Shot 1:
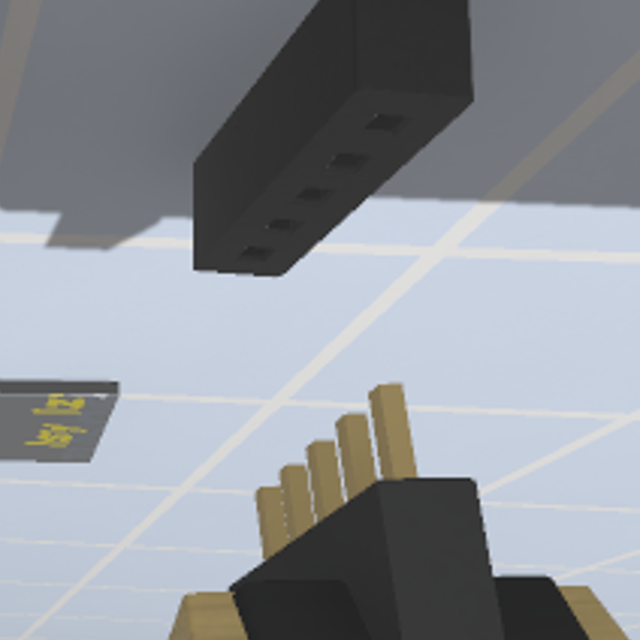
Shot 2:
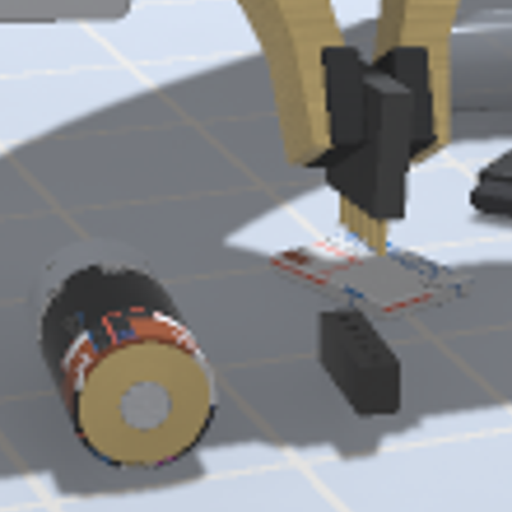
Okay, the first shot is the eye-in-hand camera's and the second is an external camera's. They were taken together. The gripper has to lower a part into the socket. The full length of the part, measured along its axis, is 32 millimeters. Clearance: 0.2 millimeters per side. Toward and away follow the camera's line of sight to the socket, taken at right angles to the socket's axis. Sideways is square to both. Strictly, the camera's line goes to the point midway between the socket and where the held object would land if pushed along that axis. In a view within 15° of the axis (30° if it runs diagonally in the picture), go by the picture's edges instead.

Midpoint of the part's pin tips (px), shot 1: (320, 444)
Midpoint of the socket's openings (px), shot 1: (313, 196)
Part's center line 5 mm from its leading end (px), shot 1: (329, 508)
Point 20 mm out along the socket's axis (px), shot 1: (319, 445)
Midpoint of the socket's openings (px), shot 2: (359, 337)
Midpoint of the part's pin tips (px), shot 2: (361, 239)
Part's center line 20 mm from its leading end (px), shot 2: (369, 136)
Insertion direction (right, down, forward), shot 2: [-0.06, 0.94, 0.35]
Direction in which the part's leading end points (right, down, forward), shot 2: [-0.10, 0.96, 0.25]
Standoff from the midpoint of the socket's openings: 19.9 mm
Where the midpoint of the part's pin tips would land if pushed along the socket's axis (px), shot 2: (359, 337)
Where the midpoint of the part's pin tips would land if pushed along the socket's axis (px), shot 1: (314, 197)
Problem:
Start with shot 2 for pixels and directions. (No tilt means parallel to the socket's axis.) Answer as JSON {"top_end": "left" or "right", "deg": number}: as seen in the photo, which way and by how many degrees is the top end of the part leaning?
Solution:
{"top_end": "right", "deg": 3}
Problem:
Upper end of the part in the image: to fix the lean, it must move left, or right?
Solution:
left
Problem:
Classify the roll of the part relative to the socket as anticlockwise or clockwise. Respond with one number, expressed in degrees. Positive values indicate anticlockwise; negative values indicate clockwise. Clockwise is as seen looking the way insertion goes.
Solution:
4
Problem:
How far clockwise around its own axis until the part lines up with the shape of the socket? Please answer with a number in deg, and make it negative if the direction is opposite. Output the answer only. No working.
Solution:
4
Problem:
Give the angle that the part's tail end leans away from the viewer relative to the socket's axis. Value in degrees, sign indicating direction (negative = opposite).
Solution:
6
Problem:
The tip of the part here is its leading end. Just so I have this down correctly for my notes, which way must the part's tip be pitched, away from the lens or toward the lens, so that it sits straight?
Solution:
Away
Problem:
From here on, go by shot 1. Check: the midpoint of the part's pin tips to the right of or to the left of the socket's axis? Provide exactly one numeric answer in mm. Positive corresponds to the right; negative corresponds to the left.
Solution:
0.1
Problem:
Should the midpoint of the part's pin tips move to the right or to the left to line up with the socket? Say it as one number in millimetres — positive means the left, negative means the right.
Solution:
0.1
